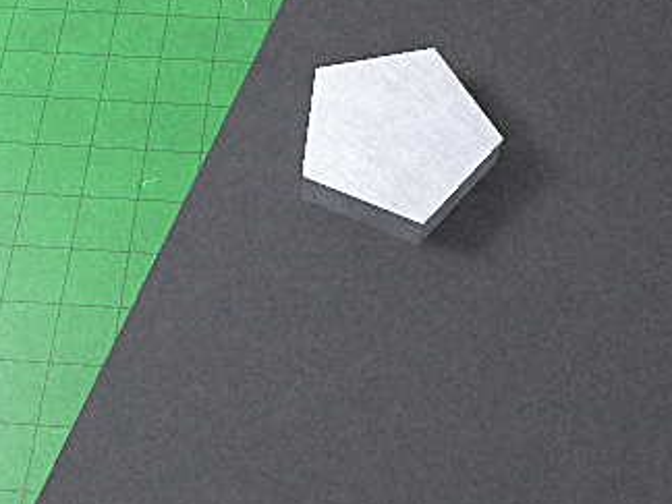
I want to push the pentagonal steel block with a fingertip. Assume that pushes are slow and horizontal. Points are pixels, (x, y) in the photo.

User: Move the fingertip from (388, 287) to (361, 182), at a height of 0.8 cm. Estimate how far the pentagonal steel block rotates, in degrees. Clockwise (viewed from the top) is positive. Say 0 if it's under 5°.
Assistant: 15
